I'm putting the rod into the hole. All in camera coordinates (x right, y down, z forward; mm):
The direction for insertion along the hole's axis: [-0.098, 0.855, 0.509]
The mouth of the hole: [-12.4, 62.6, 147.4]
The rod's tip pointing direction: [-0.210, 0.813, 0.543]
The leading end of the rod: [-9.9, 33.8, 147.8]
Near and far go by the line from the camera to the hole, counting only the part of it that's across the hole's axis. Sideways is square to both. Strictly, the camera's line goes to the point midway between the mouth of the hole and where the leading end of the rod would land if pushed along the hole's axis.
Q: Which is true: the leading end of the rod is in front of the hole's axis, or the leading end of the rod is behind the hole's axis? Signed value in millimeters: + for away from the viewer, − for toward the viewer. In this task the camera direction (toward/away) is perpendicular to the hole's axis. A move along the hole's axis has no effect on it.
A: 15.0
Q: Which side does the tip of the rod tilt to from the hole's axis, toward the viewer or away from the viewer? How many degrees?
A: 2.9 degrees away
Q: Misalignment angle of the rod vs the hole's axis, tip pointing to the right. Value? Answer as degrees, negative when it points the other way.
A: -6.5
